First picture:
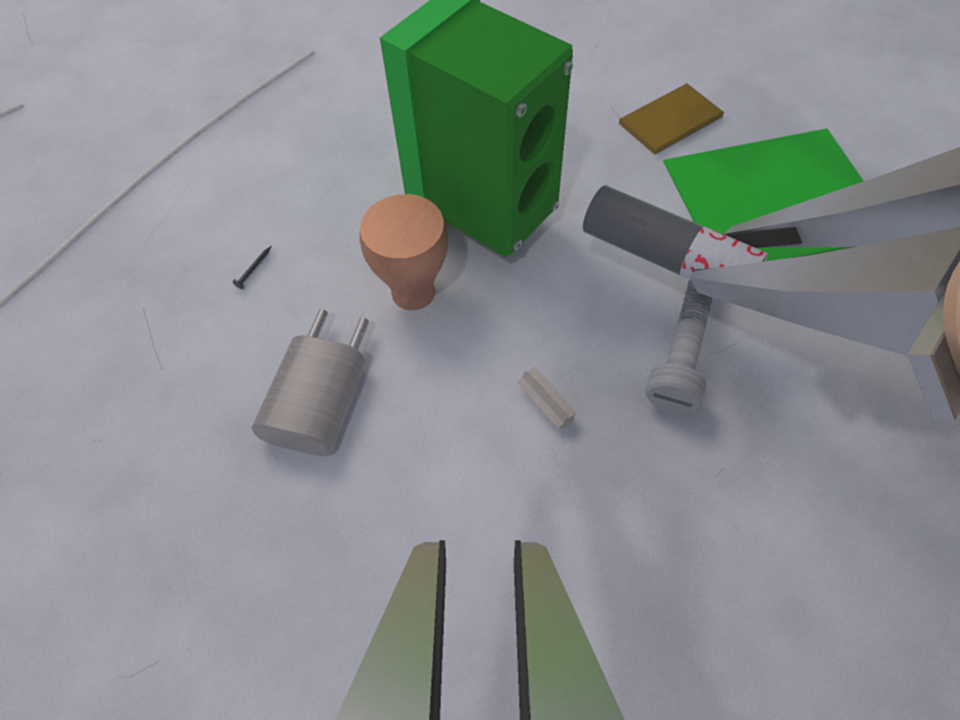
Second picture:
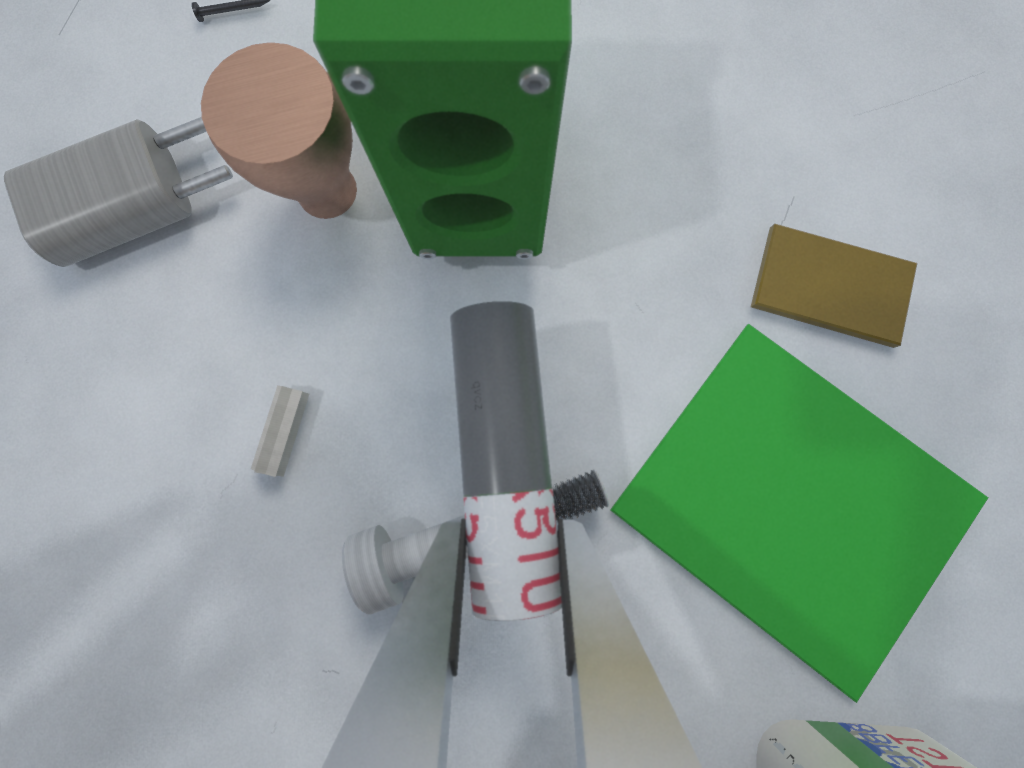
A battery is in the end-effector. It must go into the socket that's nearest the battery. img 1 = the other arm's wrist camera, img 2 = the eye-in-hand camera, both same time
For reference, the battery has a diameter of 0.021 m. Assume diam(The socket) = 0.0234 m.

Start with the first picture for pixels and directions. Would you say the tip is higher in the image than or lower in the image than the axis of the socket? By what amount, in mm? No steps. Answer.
Higher, 4.9 mm
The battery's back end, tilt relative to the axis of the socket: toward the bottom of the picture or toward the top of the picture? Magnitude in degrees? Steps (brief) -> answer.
Tip at [594, 208]
50 mm back along its center line: [706, 257]
If it were straight, that would be at [700, 267]
The difference has a component of 11.5 px toward the top of the picture
At about 2.64 px/mm, that's 11.5 / 2.64 = 4.4 mm
Its back end leans asin(4.4 / 50) = 5° that way, so its tip points toward the bottom of the picture
=> Up, 5 degrees
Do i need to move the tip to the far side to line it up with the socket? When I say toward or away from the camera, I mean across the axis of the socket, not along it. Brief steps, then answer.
The first picture: tip at [594, 208], socket at [536, 190]
The second picture: tip at [491, 314], socket at [467, 218]
Let g be the gap along the axis, d the offset away from the first picture's camera, and s the offset downward in the first picture
s ≈ -4.9 mm
In the first picture it looks 24.7 mm out along the axis: 0.92 g + 0.39 d = 24.7
In the second picture it looks 6.3 mm across the axis (right is positive): 0.69 d - 0.72 s = 6.3
Solving: g = 25.1 mm, d = 4.0 mm
=> No
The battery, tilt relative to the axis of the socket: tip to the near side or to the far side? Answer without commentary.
Near side
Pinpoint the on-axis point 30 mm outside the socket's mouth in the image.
[595, 223]
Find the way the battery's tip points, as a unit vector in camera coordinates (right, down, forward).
[-0.83, -0.45, 0.32]
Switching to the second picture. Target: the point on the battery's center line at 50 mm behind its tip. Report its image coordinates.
[510, 519]
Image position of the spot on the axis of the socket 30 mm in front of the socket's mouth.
[466, 333]
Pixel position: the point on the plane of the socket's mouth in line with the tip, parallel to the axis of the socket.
[492, 218]
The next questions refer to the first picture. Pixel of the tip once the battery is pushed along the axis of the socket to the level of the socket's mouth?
[545, 181]
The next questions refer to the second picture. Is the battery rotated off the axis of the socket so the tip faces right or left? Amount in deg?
Left, 5 degrees
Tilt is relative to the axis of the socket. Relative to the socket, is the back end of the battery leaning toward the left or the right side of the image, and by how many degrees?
Toward the right side, 5 degrees
